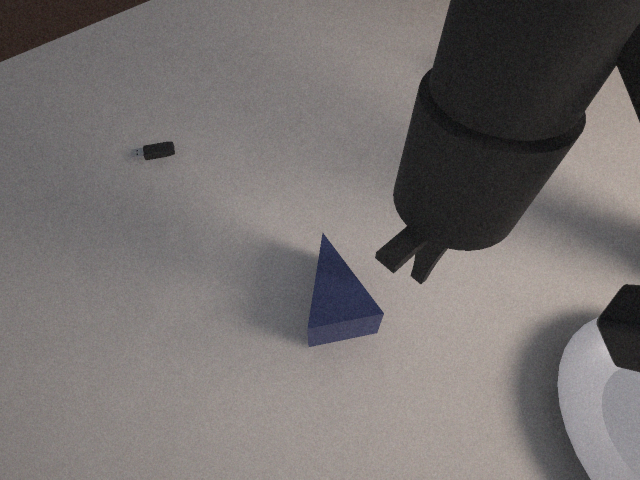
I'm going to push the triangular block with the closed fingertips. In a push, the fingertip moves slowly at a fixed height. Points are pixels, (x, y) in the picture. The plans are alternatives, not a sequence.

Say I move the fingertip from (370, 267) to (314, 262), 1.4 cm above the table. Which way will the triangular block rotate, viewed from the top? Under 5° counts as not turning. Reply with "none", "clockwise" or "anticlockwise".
anticlockwise

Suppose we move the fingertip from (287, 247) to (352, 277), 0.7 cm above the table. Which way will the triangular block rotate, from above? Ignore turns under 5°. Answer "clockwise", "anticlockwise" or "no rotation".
clockwise

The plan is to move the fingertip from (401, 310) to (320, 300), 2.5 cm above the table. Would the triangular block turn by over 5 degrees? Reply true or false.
true
